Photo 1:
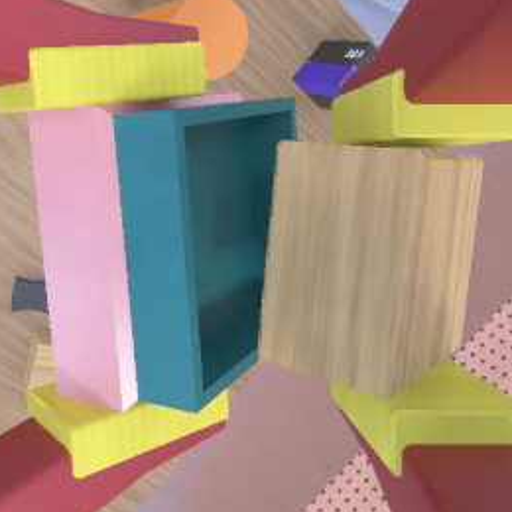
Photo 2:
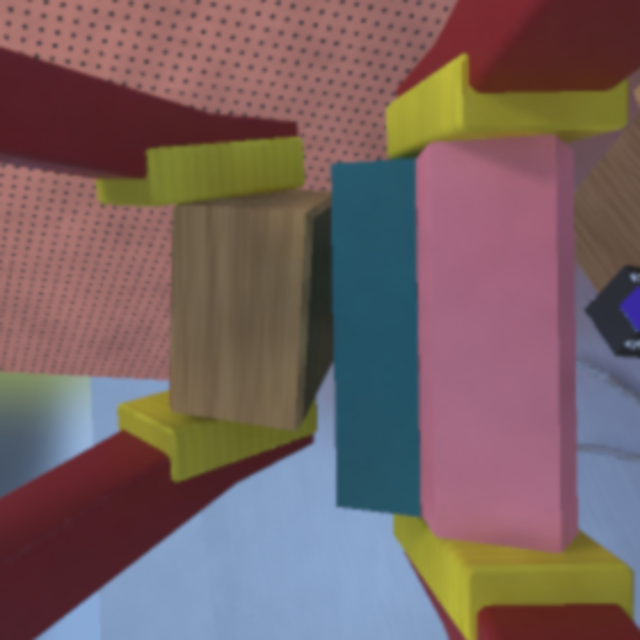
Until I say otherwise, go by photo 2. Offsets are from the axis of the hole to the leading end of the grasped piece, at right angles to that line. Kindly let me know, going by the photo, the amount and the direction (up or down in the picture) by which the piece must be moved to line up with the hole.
Down, 3 mm
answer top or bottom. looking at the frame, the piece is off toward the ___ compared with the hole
top
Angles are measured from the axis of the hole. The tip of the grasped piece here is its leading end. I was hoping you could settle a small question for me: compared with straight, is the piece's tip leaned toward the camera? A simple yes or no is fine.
No
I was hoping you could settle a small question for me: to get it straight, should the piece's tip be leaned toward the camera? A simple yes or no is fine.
Yes
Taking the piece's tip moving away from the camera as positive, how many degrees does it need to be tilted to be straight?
-5°
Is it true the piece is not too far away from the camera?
No
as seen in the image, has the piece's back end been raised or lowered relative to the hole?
it's been raised.
